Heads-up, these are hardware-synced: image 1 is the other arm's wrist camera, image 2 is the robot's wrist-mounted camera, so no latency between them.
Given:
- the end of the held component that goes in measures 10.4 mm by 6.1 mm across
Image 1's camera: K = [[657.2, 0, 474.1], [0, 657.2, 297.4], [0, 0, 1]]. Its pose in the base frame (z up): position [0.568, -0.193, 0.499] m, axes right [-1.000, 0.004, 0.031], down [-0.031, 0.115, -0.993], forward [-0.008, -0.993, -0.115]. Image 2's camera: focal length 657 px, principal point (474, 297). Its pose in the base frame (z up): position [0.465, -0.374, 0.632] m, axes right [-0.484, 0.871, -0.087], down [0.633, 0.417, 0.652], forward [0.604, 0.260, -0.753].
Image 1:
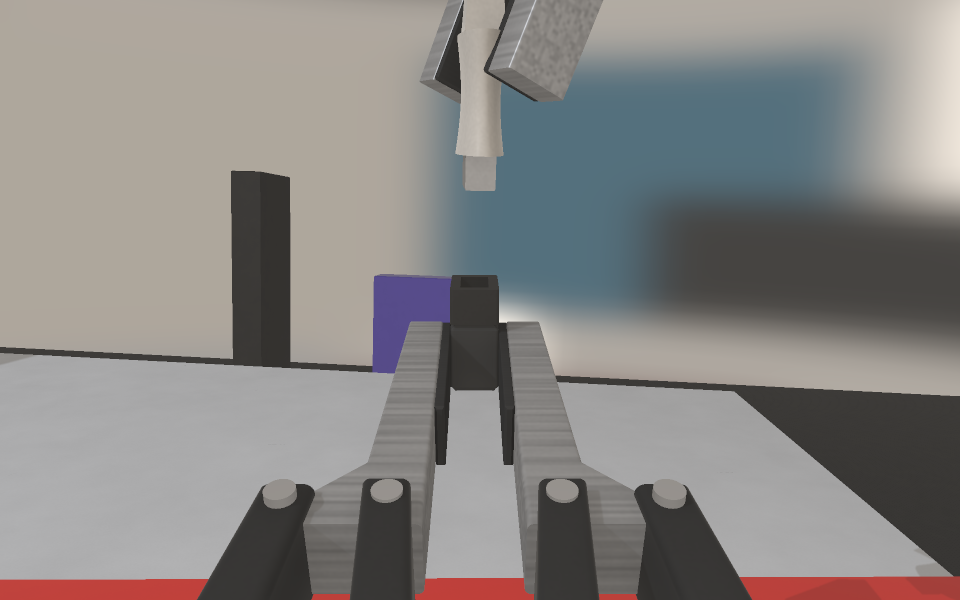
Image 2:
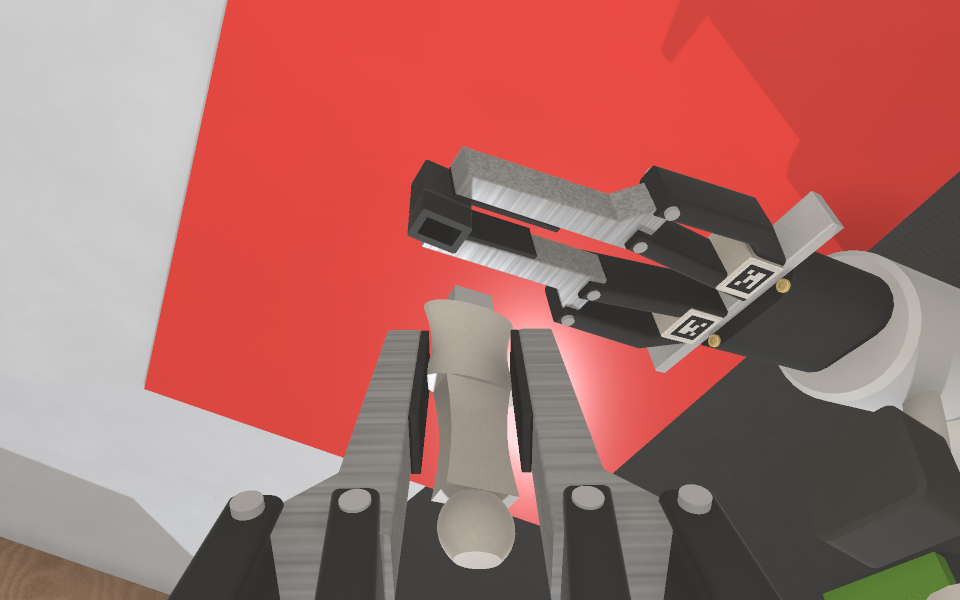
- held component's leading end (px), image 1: (478, 188)
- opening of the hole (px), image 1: (474, 282)
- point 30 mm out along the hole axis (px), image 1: (474, 147)
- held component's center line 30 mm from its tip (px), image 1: (482, 34)
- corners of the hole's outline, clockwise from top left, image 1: (461, 276), (488, 276), (489, 287), (460, 287)
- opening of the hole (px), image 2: (439, 232)
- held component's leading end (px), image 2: (468, 297)
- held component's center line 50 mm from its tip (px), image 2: (474, 473)
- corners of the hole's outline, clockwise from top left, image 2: (427, 216), (462, 231), (451, 246), (417, 232)
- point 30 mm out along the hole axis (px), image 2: (437, 312)
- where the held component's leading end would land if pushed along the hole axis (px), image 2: (467, 241)
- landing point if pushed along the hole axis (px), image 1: (478, 290)
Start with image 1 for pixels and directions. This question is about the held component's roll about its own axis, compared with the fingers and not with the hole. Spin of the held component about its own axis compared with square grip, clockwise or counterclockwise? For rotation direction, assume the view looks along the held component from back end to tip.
clockwise
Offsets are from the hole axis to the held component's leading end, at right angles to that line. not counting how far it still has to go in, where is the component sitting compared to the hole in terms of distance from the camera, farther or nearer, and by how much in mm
nearer, 8.3 mm
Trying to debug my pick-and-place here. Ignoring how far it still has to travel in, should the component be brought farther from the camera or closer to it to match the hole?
Farther
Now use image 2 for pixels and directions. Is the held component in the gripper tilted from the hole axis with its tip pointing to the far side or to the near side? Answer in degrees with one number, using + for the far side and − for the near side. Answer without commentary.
1
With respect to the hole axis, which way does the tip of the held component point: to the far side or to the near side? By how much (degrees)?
far side, 1 degree
